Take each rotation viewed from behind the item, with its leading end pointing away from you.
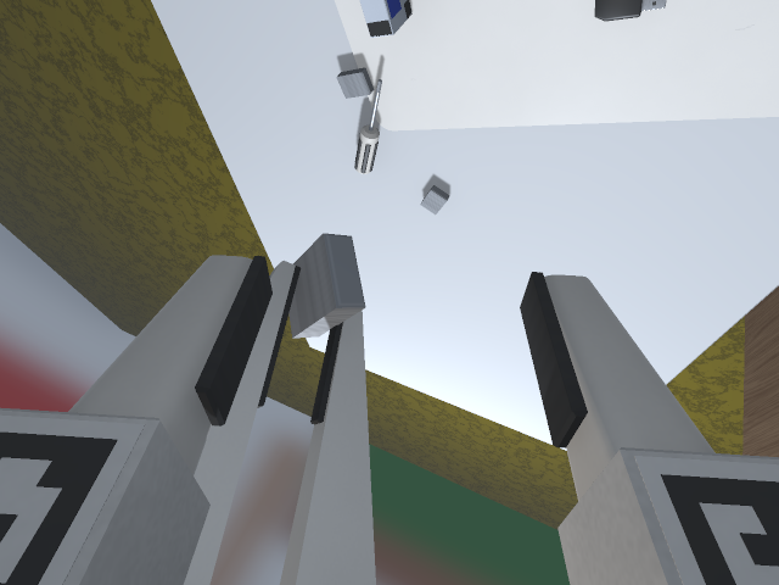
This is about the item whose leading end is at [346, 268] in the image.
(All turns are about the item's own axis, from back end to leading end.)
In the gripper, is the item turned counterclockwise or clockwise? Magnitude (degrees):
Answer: 23° clockwise

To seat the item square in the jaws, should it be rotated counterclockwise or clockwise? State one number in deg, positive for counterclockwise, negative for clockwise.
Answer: 23
